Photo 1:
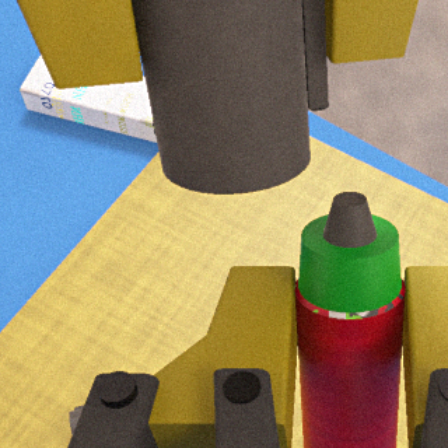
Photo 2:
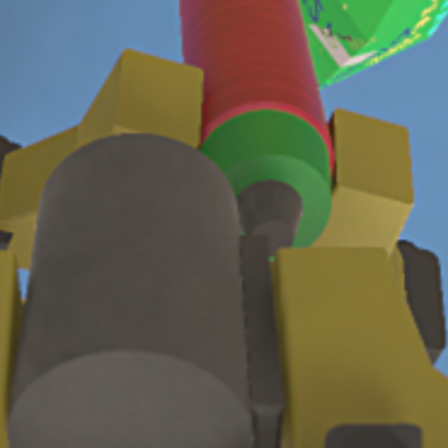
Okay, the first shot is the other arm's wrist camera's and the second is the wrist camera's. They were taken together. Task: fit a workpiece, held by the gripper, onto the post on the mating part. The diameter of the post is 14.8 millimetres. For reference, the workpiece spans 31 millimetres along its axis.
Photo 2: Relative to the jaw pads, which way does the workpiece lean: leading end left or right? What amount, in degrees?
Right, 1°
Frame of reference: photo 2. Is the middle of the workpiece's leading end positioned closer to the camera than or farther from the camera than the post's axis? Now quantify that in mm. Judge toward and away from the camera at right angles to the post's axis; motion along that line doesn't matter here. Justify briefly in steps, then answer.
Photo 2: leading end at [138, 219], post at [272, 238]
Photo 1: leading end at [237, 162], post at [349, 198]
Let g be the gap along the axis, d the offset away from photo 2's camera, and s the offset to the right in photo 2
s ≈ -13.0 mm
In photo 2 it looks -3.8 mm out along the axis: 0.58 g + 0.81 d + 0.07 s = -3.8
In photo 1 it looks 4.6 mm out along the axis: 0.9 g - 0.41 d + 0.17 s = 4.6
Solving: g = 4.5 mm, d = -6.8 mm
Final answer: Closer, 6.8 mm
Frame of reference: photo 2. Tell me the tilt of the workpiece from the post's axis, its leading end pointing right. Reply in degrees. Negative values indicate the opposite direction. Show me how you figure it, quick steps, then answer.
Leading end at [138, 219]
30 mm back along its center line: [130, 435]
If it were straight, that would be at [139, 435]
The difference has a component of 9.0 px left
At about 12.84 px/mm, that's 9.0 / 12.84 = 0.7 mm
Its rear end leans asin(0.7 / 30) = 1° that way, so its leading end points right
Final answer: 1
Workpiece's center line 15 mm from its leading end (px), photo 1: [222, 42]
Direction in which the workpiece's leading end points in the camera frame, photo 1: [0.02, 0.79, 0.61]
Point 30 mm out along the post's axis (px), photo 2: [302, 444]
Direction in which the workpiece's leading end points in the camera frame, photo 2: [0.01, -0.66, 0.75]
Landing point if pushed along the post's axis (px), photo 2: [138, 193]
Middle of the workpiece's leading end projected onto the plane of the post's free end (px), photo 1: [240, 194]
